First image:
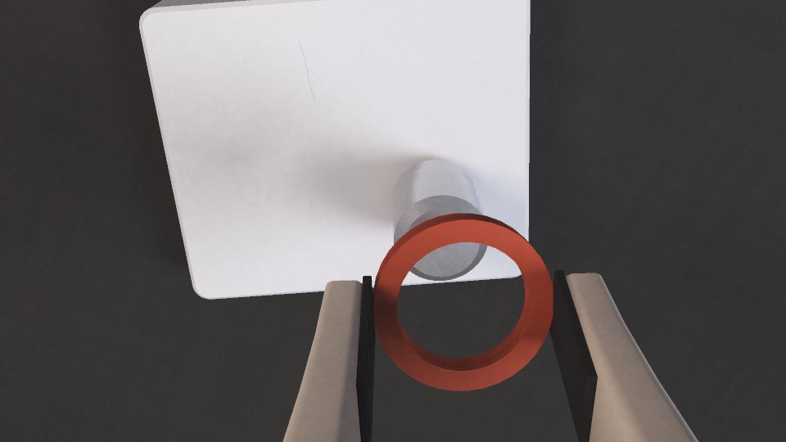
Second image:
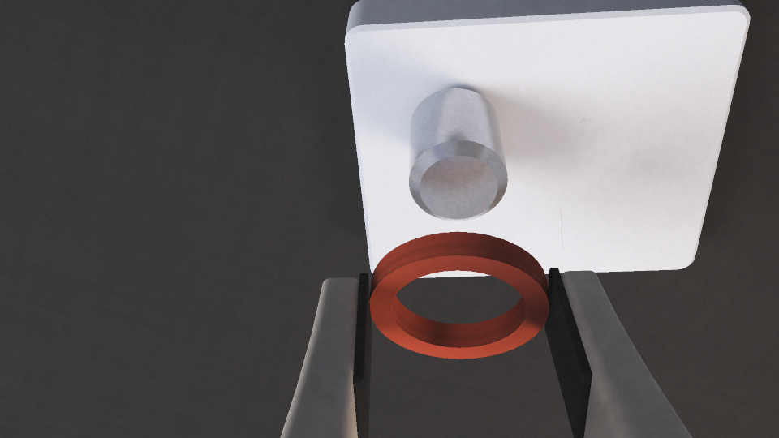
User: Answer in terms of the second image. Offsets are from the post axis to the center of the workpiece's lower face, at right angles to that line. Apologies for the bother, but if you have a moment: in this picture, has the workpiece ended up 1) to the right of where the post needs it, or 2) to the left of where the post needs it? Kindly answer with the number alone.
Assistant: 2

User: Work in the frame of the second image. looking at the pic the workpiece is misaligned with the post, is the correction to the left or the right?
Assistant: to the right

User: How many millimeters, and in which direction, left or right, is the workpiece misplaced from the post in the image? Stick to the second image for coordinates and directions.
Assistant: 1 mm, left

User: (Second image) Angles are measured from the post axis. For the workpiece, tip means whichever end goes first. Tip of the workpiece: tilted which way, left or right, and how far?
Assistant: 3° to the right

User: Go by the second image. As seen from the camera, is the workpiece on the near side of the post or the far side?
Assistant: far

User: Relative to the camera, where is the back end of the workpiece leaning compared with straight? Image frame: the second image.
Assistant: Away from the camera
